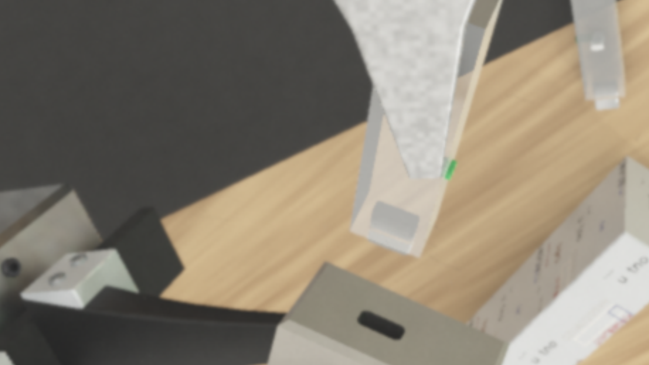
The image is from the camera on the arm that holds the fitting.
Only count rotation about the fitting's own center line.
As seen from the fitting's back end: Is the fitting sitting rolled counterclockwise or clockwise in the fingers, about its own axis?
clockwise
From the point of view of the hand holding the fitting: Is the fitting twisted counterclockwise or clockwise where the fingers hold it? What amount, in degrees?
14° clockwise
